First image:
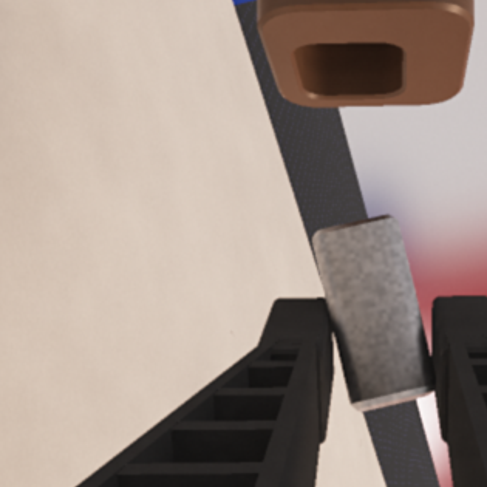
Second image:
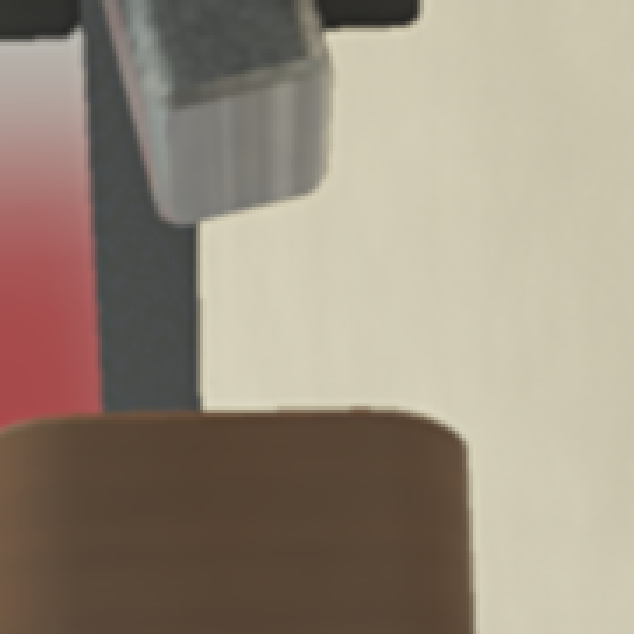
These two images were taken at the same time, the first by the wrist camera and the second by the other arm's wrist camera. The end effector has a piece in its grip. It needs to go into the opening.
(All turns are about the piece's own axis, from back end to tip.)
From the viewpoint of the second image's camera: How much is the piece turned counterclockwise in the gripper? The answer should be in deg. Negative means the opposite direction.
0
